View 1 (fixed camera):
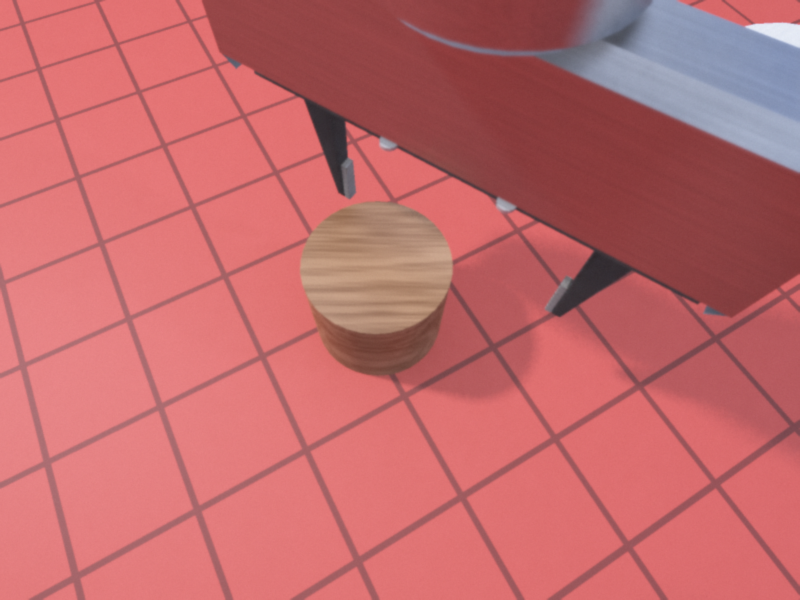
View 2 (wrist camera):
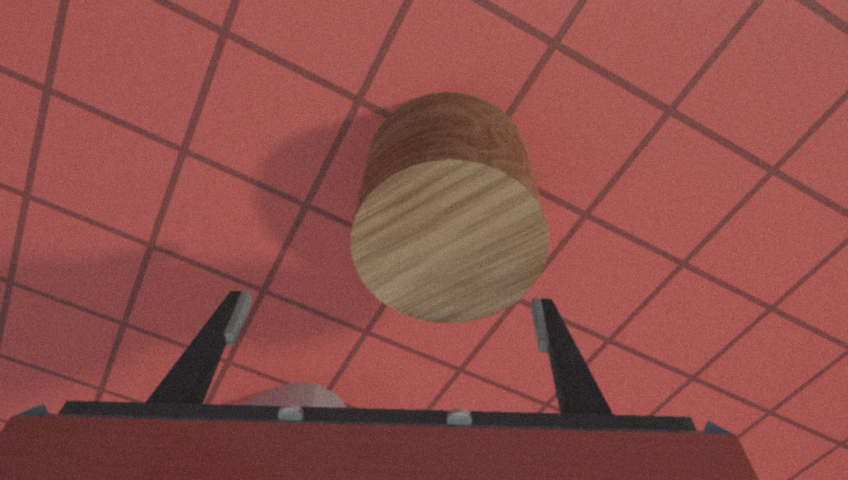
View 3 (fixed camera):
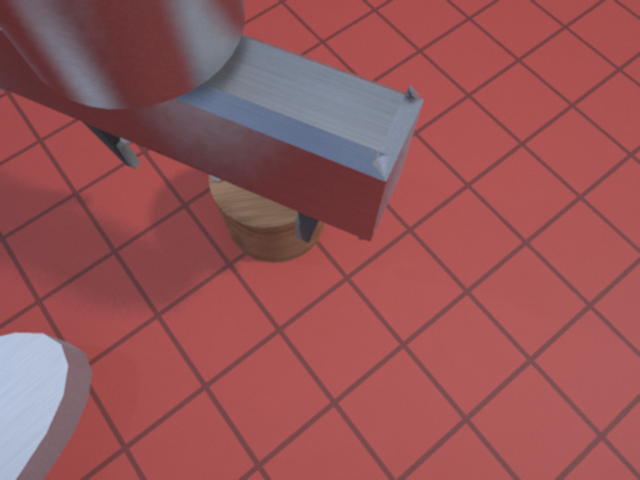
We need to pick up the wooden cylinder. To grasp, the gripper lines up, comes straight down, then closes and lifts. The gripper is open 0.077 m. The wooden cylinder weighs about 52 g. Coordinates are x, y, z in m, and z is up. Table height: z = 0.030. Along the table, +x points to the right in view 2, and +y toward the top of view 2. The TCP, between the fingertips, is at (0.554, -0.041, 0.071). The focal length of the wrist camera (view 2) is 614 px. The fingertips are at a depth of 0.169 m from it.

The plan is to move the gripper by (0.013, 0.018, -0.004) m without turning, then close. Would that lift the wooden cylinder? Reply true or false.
true

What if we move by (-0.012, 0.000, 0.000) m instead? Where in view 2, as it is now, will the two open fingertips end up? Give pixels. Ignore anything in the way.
(207, 295) and (486, 302)

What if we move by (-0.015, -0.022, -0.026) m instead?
(235, 296) and (468, 301)
